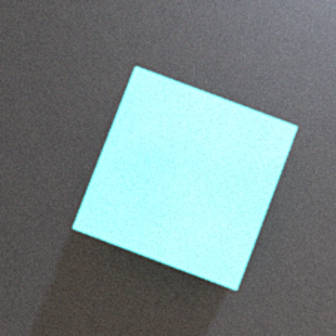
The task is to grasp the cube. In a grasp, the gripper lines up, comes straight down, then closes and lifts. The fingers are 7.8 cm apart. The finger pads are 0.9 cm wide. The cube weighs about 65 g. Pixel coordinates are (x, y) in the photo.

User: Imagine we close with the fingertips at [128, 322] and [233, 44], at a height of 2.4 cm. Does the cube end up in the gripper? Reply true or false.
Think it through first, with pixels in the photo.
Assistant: Way in: clear.
The fingers overlap it by 1.8 cm from their tips.
Width at the pads: 4.0 cm
Once gripped, the pads press on it head-on.
Weight: about 65 g
Center of mass: [189, 183], 0.2 cm horizontally from the middle of where it's gripped
The pads can hold that.
Answer: true
